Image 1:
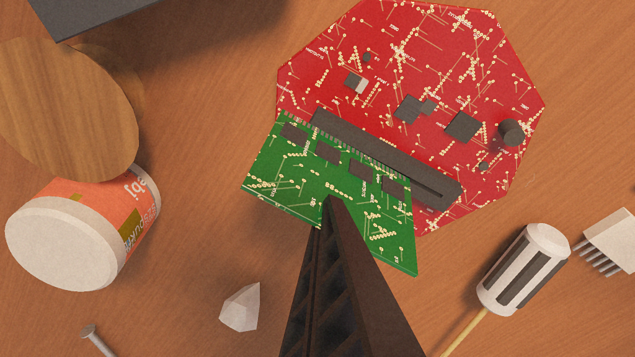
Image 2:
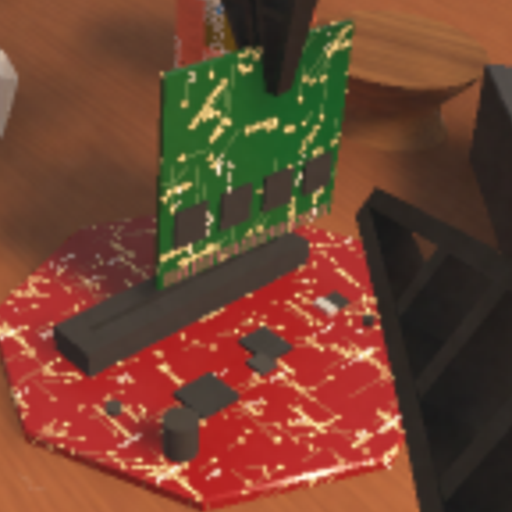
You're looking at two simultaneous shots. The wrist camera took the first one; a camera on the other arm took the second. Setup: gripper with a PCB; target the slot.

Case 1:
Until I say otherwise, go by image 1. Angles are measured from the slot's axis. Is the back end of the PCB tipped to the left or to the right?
left
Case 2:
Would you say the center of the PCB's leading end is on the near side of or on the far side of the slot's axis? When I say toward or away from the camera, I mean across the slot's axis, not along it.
near side
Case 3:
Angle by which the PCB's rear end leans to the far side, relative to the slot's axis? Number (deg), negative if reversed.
-1
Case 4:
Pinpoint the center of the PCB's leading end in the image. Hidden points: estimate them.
(346, 145)
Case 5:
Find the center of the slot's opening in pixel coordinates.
(383, 165)
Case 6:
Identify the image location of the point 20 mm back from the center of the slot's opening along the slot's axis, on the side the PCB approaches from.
(385, 193)
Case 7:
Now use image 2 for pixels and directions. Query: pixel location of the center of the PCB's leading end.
(247, 248)
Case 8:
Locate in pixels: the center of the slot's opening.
(188, 280)
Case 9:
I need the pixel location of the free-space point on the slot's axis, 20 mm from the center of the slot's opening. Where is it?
(189, 210)
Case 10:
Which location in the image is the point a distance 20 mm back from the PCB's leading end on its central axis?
(253, 177)
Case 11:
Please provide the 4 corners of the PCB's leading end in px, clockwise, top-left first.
(156, 286), (323, 212), (327, 214), (161, 289)
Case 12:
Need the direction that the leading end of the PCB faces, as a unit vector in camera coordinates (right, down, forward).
[-0.02, 0.74, 0.68]
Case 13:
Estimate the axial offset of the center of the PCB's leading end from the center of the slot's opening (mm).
2.2
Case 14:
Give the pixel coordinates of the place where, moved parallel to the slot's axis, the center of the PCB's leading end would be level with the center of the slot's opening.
(247, 255)
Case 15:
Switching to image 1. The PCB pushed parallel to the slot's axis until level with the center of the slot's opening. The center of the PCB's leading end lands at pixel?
(347, 143)
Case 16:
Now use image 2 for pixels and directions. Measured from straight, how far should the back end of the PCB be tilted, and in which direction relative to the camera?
2°, toward the camera
